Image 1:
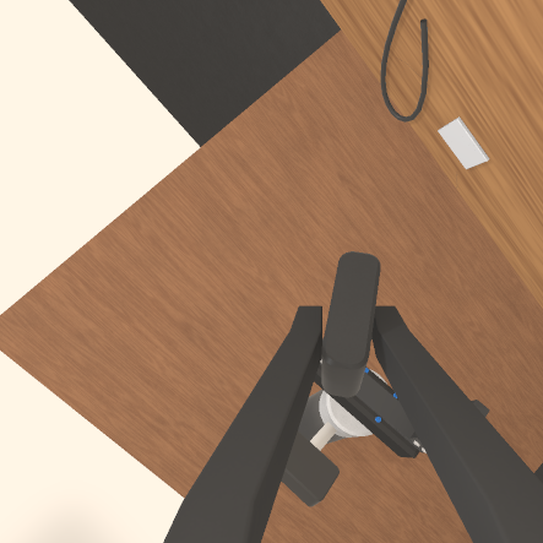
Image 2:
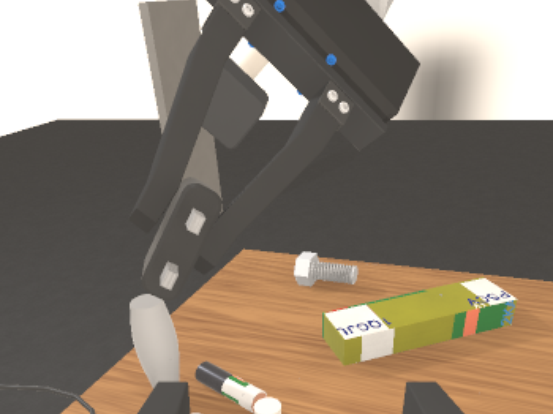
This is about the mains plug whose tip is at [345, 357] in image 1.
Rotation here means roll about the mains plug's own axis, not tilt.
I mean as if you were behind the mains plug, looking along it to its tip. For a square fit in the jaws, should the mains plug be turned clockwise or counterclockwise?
Counterclockwise
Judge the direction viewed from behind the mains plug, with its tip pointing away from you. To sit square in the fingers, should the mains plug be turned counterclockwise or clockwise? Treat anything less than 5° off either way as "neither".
Counterclockwise
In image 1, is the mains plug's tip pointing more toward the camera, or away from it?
Away
